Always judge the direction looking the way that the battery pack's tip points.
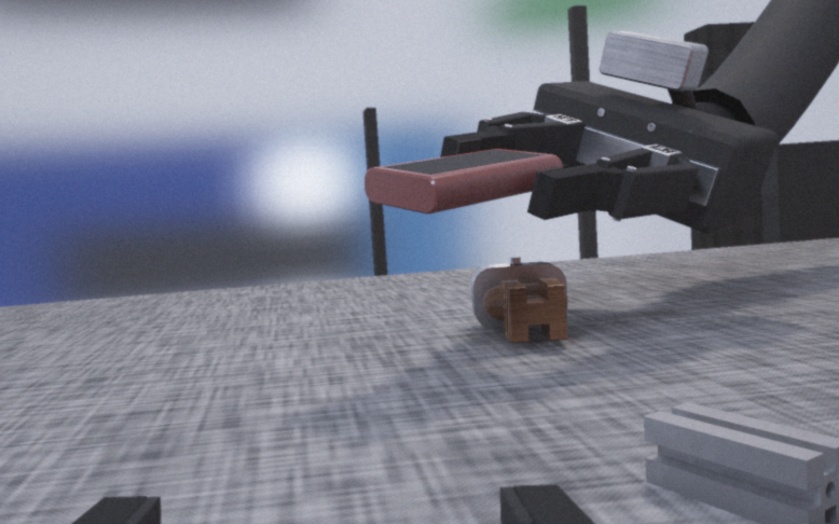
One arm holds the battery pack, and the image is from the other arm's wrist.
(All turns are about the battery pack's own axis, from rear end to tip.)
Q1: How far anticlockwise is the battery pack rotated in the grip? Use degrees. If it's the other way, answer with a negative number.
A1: -12
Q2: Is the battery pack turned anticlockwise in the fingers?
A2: No
